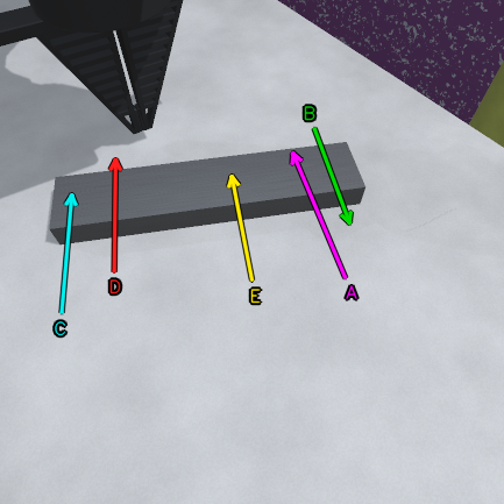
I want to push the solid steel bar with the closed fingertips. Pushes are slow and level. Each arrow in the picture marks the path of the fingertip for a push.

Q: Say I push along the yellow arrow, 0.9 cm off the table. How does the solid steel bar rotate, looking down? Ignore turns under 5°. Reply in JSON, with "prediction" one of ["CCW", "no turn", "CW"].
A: {"prediction": "CCW"}

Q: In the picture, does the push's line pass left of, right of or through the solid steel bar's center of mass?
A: Right of it

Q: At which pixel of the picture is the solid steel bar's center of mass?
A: [210, 190]

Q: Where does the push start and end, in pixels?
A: From [252, 279] to [231, 176]
